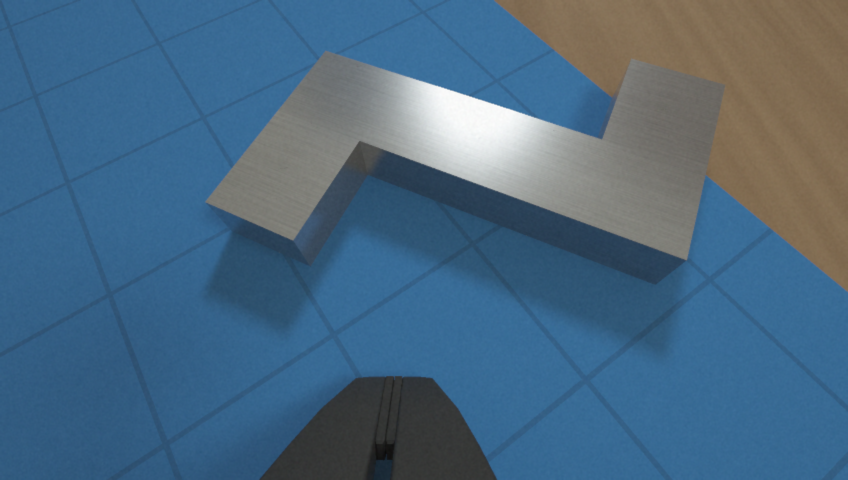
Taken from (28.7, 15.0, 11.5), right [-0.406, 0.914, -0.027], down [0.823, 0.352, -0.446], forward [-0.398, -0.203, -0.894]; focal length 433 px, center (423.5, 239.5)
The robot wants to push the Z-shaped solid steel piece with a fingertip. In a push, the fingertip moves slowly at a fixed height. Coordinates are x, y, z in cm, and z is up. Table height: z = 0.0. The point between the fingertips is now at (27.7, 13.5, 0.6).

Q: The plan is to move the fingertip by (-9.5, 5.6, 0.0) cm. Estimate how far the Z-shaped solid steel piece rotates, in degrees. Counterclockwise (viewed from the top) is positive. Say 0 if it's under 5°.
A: 25

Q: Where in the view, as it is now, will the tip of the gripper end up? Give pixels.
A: (696, 159)
